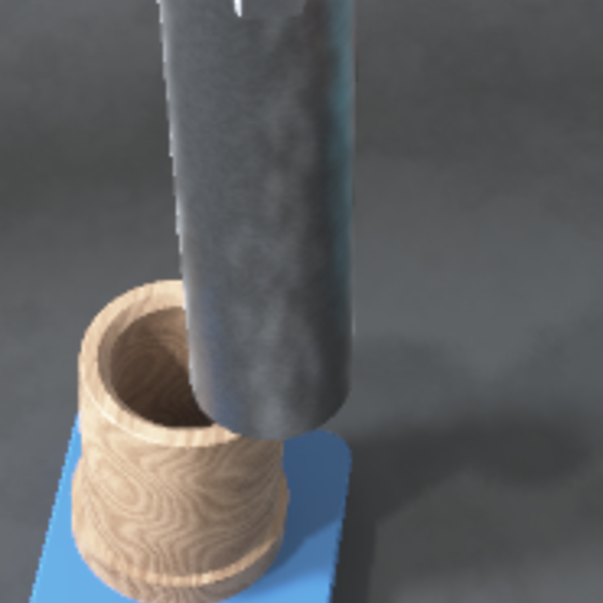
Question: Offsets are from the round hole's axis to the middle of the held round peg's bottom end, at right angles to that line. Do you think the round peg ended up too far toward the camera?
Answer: Yes

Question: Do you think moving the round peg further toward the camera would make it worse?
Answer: Yes

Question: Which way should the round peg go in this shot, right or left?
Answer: It should go left.

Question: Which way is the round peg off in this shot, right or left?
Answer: It's off to the right.

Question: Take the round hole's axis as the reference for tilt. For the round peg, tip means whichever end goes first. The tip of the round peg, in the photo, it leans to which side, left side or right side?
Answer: right
